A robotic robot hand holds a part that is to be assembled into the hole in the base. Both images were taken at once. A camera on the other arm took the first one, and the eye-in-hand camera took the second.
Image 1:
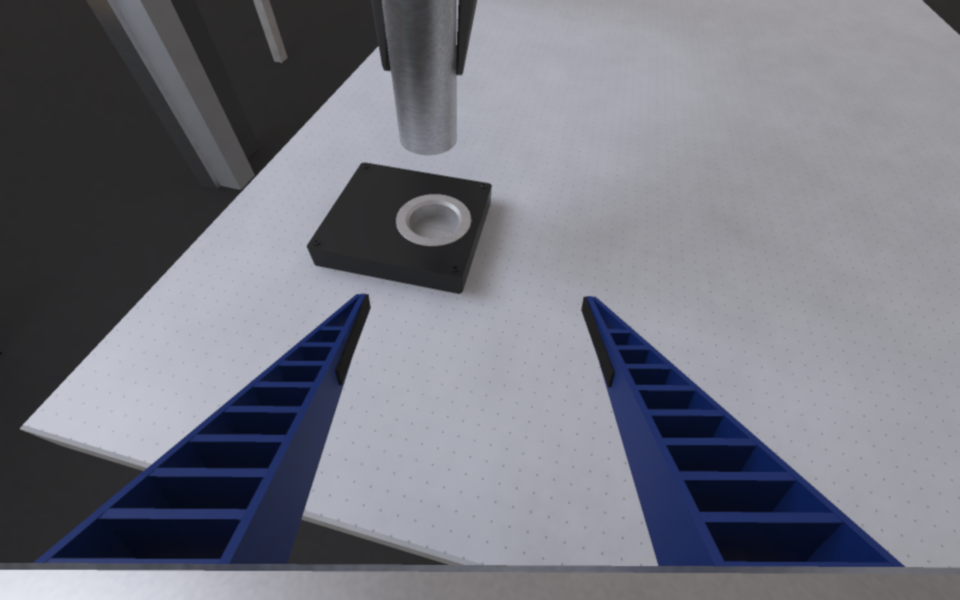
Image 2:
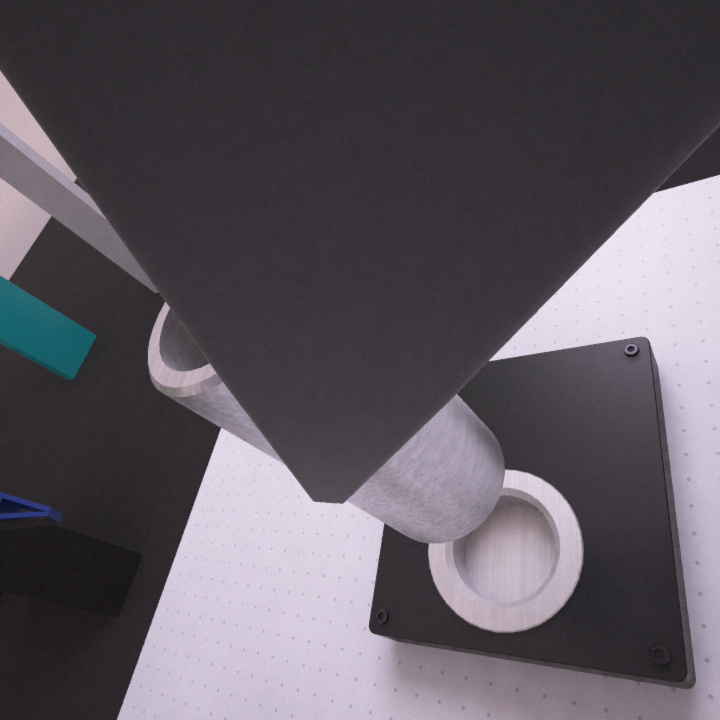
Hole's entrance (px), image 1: (433, 218)
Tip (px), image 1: (428, 138)
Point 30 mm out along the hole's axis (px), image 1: (431, 181)
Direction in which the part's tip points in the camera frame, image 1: [-0.04, 0.60, 0.80]
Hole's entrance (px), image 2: (498, 544)
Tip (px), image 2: (439, 475)
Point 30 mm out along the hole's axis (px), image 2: (459, 514)
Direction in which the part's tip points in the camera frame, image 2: [0.55, 0.50, 0.66]
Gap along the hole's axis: 55.3 mm
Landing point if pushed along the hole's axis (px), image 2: (517, 539)
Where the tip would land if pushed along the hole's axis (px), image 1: (434, 212)
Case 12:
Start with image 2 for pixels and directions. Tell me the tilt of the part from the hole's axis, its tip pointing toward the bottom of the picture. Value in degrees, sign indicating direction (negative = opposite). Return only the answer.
0
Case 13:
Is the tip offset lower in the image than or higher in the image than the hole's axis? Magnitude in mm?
Higher, 0.2 mm
